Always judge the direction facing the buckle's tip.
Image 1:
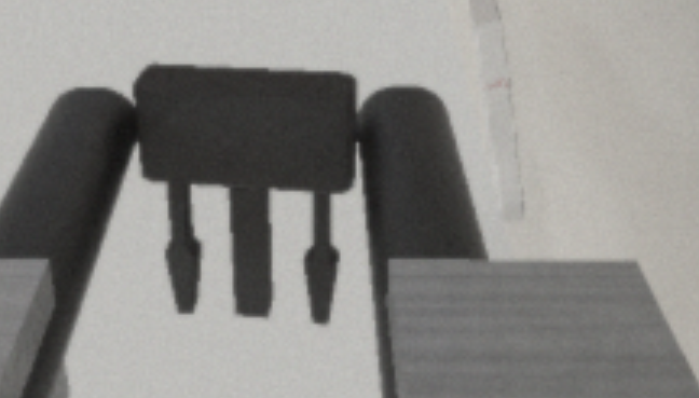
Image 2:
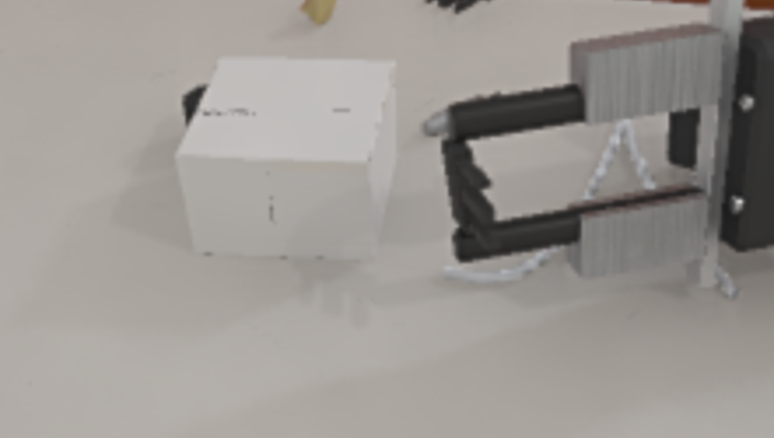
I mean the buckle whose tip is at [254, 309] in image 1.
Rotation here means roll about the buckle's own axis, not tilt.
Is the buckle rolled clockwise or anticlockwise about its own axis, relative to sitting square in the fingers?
anticlockwise
